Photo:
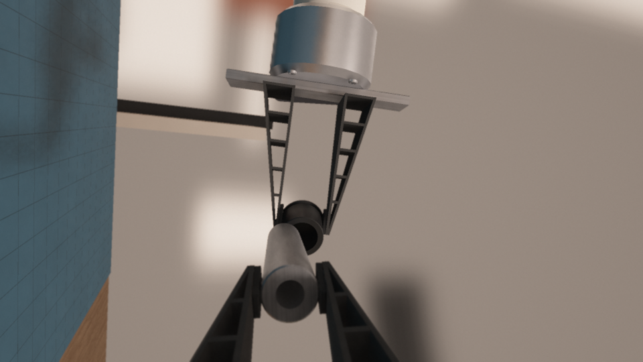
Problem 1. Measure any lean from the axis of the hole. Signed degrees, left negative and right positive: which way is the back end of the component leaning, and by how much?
+3.0°
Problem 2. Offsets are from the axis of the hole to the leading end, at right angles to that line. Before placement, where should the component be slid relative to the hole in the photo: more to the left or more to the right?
It should be slid more to the right.
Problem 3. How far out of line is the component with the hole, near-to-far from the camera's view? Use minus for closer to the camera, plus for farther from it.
-2.0 mm
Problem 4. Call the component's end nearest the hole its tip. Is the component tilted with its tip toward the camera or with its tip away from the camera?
It's tilted 15.9° with its tip away from the camera.
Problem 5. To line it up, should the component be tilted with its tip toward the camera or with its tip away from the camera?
Tilt it 15.9° with its tip toward the camera.
